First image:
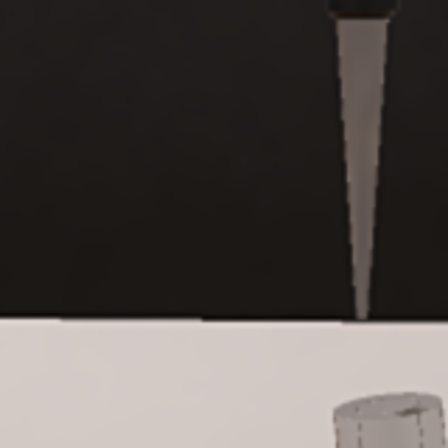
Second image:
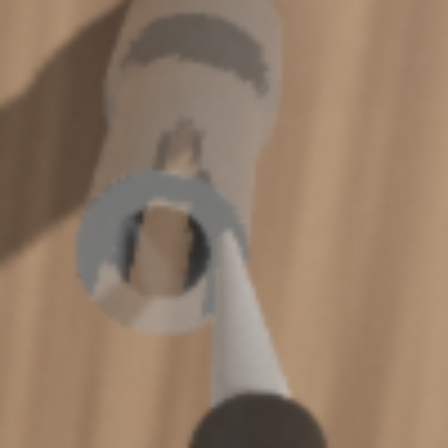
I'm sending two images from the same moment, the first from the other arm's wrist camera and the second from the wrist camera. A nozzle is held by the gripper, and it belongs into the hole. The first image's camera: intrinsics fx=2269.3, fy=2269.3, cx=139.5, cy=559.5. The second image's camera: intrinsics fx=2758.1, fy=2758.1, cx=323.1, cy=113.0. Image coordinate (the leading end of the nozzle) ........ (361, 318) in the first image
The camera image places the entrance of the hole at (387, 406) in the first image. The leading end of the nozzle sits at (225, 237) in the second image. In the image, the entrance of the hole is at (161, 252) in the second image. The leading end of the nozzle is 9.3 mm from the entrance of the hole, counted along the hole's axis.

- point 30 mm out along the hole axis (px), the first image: (361, 146)
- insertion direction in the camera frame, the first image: [0.13, 0.95, 0.28]
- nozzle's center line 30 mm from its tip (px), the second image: (252, 418)
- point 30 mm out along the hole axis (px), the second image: (134, 392)
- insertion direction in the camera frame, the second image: [0.00, -0.24, 0.97]
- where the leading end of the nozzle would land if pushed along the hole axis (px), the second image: (230, 201)
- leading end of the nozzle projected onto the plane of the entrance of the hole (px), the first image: (369, 396)

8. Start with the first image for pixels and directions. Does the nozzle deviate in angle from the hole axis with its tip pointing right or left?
left

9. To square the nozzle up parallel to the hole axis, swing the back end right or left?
left

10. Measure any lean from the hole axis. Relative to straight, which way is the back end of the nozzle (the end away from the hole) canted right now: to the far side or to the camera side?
Far side

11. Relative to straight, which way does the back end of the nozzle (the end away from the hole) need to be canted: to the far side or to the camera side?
Camera side

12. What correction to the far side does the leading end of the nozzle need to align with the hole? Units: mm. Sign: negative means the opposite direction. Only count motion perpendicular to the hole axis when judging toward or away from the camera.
-6.2

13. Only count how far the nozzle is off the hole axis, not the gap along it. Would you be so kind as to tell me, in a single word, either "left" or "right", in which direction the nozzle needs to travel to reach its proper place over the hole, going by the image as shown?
right

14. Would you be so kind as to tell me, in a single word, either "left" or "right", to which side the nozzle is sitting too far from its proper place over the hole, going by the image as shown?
left
